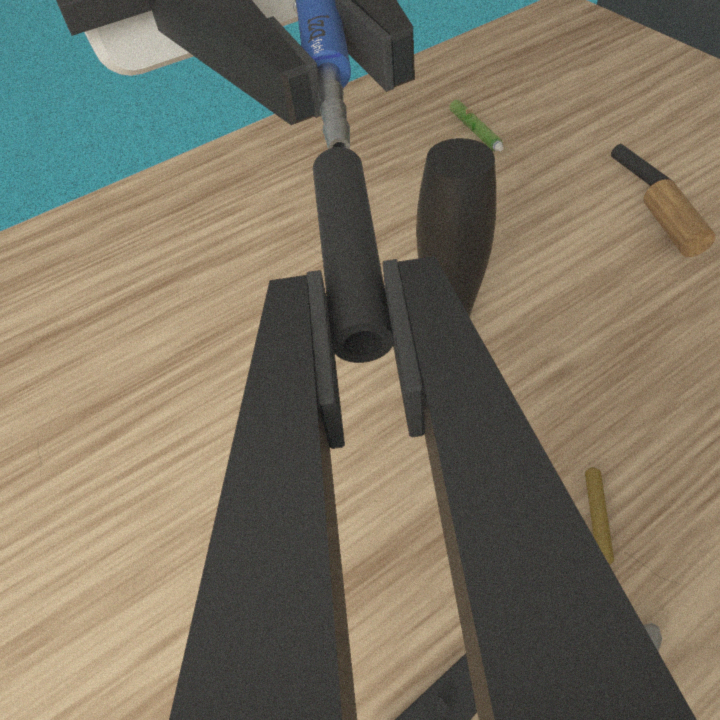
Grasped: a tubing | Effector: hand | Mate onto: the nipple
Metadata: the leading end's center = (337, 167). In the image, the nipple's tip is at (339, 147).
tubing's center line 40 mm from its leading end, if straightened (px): (359, 315)
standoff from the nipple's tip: 7.7 mm
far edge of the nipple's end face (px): (340, 157)
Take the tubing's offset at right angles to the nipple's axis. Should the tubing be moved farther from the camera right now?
Yes
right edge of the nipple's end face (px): (350, 146)
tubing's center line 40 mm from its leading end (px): (359, 315)
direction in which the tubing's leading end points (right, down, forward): [-0.11, -0.79, 0.61]
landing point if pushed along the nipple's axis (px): (334, 145)
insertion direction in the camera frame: [-0.11, -0.79, 0.61]
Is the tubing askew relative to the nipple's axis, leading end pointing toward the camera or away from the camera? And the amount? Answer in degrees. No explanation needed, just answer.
0°
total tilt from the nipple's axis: 0°
